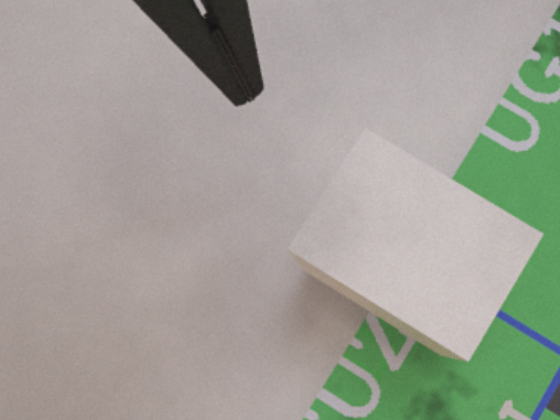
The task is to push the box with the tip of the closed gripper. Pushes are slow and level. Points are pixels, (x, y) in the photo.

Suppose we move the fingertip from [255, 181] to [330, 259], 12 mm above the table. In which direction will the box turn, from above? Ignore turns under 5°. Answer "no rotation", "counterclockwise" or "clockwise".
counterclockwise
